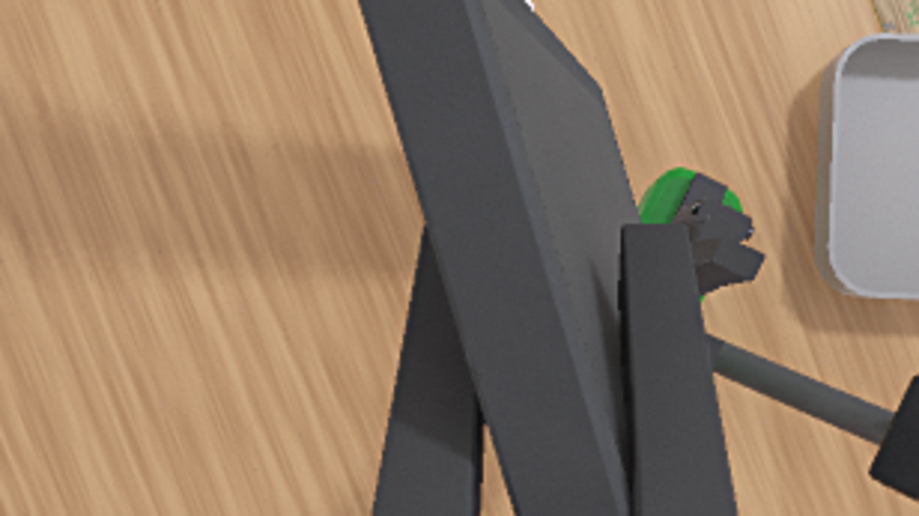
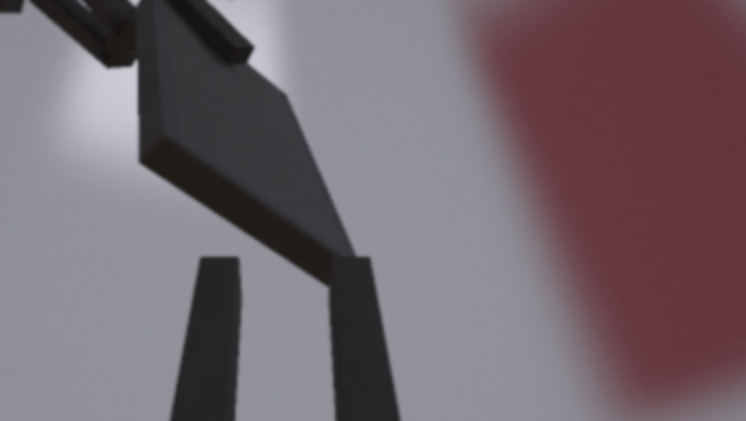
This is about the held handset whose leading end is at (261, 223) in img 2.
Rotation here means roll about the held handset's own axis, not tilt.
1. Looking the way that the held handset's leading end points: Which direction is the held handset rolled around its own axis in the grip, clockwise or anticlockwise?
anticlockwise
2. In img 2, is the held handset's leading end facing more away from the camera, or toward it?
toward
